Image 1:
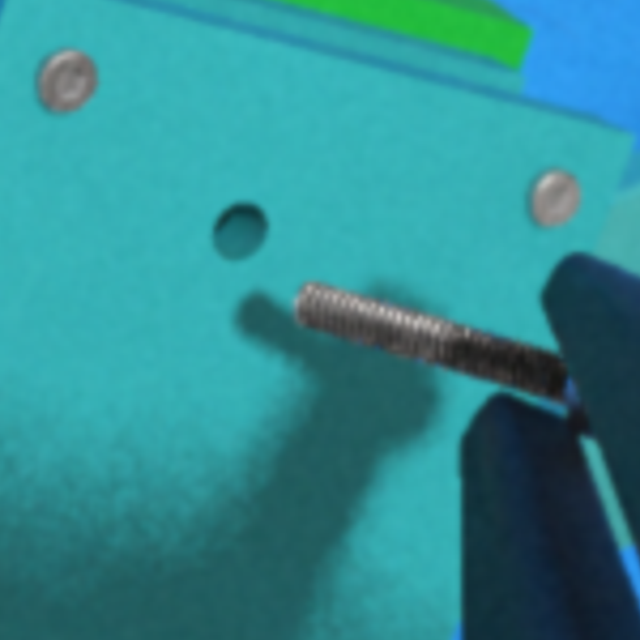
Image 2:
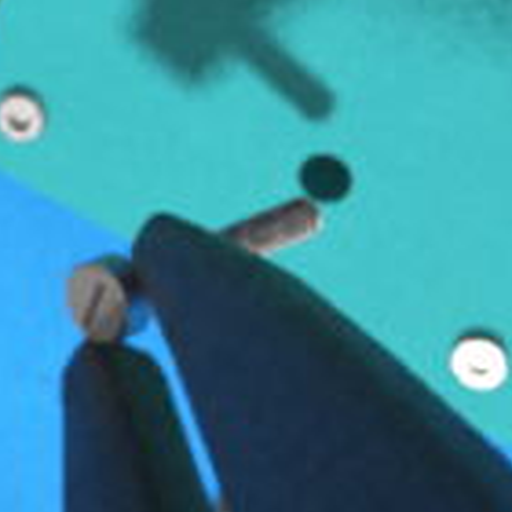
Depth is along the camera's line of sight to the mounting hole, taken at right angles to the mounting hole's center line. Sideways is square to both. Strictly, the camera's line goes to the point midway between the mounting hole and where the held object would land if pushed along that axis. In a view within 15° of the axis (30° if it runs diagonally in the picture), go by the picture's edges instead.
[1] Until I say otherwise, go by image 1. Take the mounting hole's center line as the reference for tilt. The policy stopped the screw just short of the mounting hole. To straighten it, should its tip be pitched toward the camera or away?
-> Its tip should be pitched away from the camera.

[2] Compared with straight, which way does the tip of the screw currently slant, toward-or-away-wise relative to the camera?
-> Toward the camera

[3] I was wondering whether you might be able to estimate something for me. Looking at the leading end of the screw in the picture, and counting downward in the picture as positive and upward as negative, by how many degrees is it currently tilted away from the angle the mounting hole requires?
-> +18.2°

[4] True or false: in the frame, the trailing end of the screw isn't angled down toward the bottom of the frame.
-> True

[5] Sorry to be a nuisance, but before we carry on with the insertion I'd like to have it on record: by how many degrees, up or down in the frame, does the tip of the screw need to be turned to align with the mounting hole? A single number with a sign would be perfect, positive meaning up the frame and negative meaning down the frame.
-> +18.2°

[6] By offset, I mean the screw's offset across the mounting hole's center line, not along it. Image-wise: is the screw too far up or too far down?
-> Too far down
